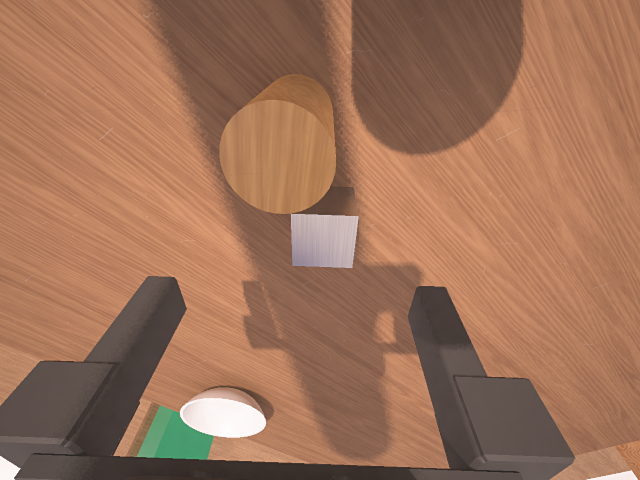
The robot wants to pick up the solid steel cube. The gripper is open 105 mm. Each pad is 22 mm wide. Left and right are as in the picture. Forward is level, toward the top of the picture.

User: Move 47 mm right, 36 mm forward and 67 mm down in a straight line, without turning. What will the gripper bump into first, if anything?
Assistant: The cylinder
